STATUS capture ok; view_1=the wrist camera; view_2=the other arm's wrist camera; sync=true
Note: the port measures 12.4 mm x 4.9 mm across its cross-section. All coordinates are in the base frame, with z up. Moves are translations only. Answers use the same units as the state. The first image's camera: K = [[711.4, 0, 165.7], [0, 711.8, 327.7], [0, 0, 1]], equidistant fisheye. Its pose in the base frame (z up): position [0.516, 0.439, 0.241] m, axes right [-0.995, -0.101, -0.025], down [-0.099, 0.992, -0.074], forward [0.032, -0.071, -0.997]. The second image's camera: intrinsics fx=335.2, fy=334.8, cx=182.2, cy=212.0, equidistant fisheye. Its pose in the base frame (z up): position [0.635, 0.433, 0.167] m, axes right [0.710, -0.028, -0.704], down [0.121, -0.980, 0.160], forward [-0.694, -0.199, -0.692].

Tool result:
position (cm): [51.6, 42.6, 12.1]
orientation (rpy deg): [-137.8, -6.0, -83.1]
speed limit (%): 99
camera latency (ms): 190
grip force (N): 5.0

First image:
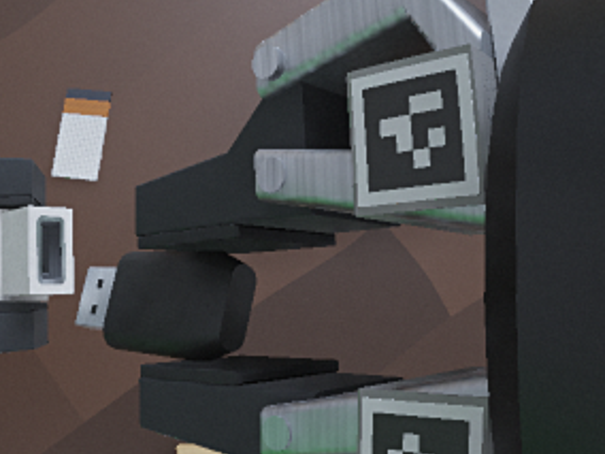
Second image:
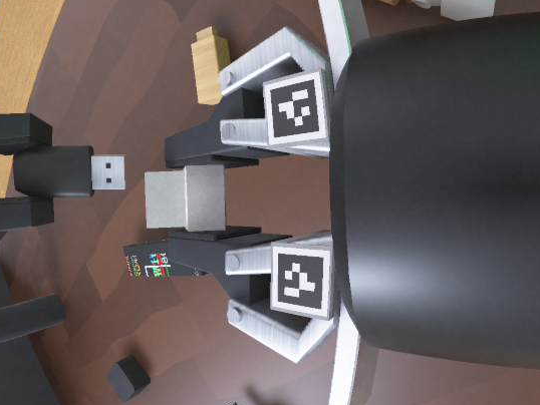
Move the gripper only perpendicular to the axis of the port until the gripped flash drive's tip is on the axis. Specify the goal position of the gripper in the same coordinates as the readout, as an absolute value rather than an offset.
[52.1, 41.6, 12.5]
